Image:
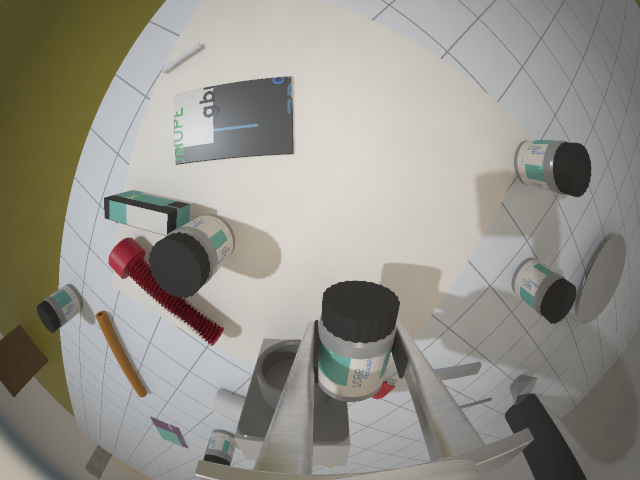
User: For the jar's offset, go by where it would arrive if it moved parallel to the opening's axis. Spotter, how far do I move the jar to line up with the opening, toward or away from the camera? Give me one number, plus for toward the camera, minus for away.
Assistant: -14.6 mm

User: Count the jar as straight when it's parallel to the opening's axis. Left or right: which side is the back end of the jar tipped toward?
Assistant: Right

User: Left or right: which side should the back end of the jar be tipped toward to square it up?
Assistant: Left

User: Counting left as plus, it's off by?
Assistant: -32.5 mm

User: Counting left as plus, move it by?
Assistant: 32.5 mm
